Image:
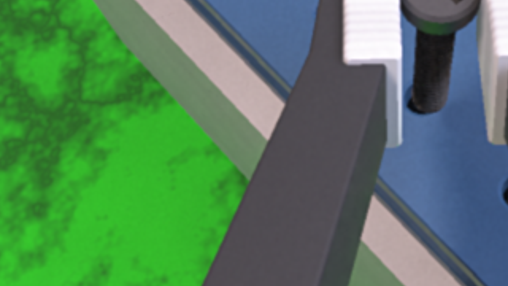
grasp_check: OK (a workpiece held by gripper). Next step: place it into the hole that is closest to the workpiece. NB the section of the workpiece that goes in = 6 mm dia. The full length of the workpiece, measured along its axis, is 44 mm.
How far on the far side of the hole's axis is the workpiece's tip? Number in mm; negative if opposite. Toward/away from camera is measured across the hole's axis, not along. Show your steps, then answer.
Tip at (429, 97), hole at (421, 96)
Gap along the axis ≈ 11.3 mm
Pushed straight in, it lands at (434, 121)
Its miss has a component of 27.4 px to the near side
Scale that way ≈ 5.38 px/mm
Offset = 27.4 / 5.38 = 5.1 mm
Answer: -5.1

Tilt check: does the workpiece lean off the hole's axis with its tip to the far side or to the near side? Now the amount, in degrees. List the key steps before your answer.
Tip at (429, 97)
30 mm back along its center line: (436, 23)
If it were straight, that would be at (415, 18)
The difference has a component of 8.7 px to the near side
At about 6.34 px/mm, that's 8.7 / 6.34 = 1.4 mm
Its top leans asin(1.4 / 30) = 3° that way, so its tip points to the far side
Answer: 3° to the far side

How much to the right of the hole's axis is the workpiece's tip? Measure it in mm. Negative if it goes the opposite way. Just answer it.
1.4

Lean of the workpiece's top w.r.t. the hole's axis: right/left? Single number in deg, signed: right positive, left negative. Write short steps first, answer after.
Tip at (429, 97)
30 mm back along its center line: (436, 23)
If it were straight, that would be at (415, 18)
The difference has a component of 19.5 px right
At about 7.02 px/mm, that's 19.5 / 7.02 = 2.8 mm
Its top leans asin(2.8 / 30) = 5° that way, so its tip points left
Answer: 5
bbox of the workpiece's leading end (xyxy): [412, 80, 447, 113]
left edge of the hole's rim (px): (404, 99)
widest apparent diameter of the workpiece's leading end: 35 px
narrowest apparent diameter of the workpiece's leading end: 33 px
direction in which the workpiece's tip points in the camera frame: [-0.02, 0.47, 0.88]
